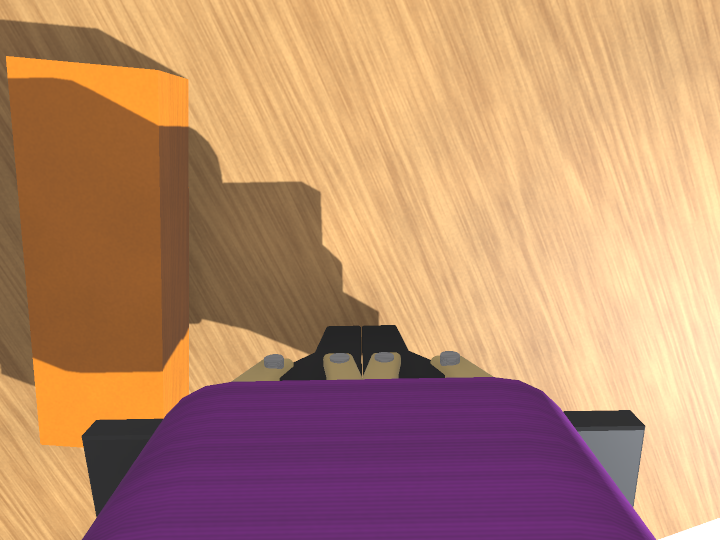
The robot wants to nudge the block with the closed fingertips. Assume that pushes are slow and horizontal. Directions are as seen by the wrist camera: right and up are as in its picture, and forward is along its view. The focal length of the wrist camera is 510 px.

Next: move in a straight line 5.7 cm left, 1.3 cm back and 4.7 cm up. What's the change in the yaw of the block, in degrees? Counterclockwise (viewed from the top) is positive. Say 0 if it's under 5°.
23
